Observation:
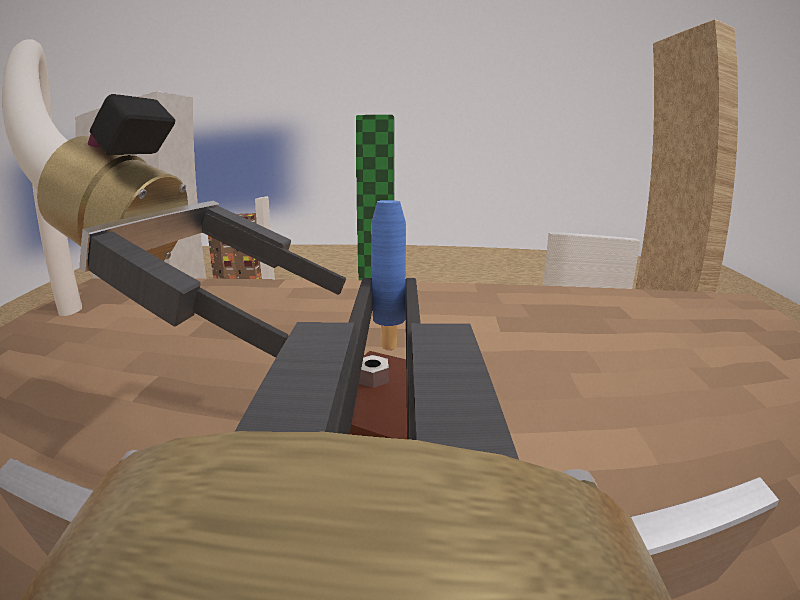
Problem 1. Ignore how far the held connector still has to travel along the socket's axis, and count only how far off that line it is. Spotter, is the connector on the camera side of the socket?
Yes

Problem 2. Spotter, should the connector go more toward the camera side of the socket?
No

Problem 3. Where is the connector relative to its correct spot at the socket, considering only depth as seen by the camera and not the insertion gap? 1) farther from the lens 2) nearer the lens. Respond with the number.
2

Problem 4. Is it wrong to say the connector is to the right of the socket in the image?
No

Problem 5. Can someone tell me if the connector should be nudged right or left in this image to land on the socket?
It should be nudged left.

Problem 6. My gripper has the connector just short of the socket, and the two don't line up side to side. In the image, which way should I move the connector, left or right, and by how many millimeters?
Left, 6 mm
